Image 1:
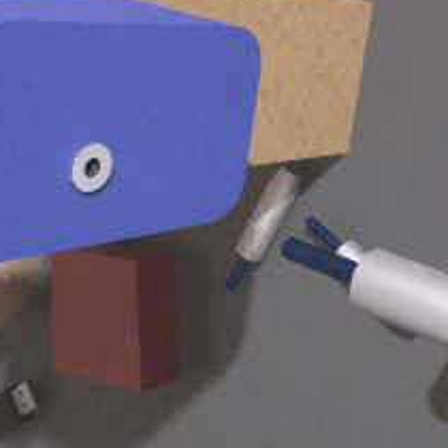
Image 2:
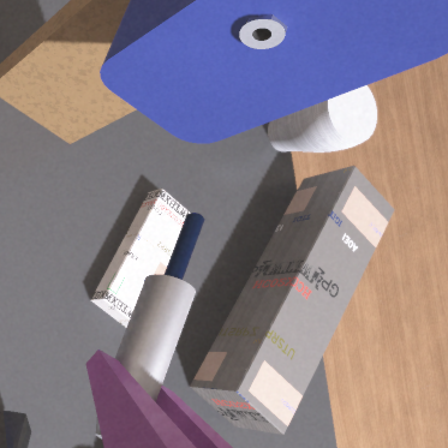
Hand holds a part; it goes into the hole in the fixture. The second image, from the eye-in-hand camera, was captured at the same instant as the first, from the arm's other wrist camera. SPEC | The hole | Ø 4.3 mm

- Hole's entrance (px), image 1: (92, 167)
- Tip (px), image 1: (286, 246)
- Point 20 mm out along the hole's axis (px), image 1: (161, 195)
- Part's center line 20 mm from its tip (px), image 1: (379, 283)
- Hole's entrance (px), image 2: (261, 34)
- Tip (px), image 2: (196, 215)
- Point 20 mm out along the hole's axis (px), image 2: (236, 101)
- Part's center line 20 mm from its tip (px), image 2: (167, 293)
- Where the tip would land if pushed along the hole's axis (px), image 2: (264, 32)
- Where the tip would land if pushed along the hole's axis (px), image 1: (89, 168)
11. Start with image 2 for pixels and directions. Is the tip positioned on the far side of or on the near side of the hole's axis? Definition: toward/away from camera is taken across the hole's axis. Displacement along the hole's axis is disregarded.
Near side
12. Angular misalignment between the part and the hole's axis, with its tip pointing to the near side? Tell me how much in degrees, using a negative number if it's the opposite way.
0
